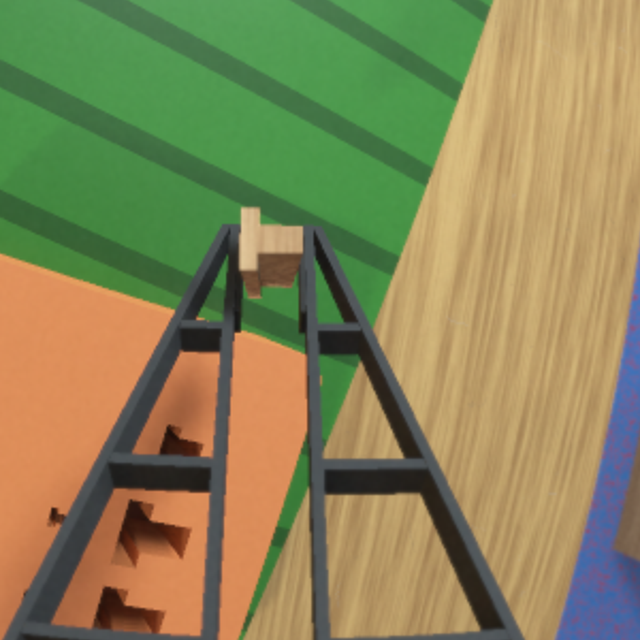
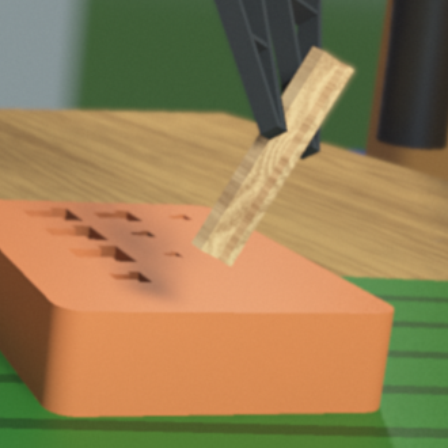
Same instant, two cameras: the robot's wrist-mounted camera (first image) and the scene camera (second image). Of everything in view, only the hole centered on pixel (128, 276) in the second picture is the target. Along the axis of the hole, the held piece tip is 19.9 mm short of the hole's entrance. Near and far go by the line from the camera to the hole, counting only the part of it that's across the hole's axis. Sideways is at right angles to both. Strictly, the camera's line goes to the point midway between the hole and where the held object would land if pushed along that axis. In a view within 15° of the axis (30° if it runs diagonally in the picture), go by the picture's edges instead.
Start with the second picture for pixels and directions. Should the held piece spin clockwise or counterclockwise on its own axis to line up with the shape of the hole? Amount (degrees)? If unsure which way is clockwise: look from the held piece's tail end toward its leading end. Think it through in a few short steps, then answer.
Across its leading end, its midline runs from (196,244) to (219,260)
Matched to the hole, that would run from (200,246) to (215,258)
So it's rolled about 15° counterclockwise
Answer: clockwise, 15°

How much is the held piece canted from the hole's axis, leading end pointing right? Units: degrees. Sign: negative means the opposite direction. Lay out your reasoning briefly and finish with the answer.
Leading end at (207,252)
50 mm back along its center line: (320,71)
If it were straight, that would be at (233,44)
The difference has a component of 91.9 px right
At about 4.47 px/mm, that's 91.9 / 4.47 = 20.6 mm
Its tail end leans asin(20.6 / 50) = 24° that way, so its leading end points left
Answer: -24

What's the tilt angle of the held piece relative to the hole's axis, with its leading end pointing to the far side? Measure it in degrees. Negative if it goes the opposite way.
-8

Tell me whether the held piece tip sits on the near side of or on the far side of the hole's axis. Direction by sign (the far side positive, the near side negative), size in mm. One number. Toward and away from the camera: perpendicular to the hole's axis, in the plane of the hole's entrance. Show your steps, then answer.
The second picture: leading end at (207,252), hole at (128,276)
The first picture: leading end at (270,277), hole at (181,449)
Let g be the gap along the axis, d the offset away from the second picture's camera, and s the offset to the right in the second picture
s ≈ 19.0 mm
In the second picture it looks 8.2 mm out along the axis: 0.96 g + 0.27 d - 0.01 s = 8.2
In the first picture it looks 38.0 mm across the axis (right is positive): -1.0 d - 0.08 s = 38.0
Solving: g = 19.9 mm, d = -39.5 mm
Answer: -39.5
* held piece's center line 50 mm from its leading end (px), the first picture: (271,243)
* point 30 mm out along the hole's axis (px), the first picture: (225,492)
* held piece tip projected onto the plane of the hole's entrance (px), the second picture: (198,332)
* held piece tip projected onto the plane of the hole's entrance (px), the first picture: (237,269)

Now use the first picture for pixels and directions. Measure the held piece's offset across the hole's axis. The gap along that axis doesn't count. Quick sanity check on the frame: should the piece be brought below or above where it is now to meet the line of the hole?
Below

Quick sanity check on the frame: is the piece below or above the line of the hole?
Above
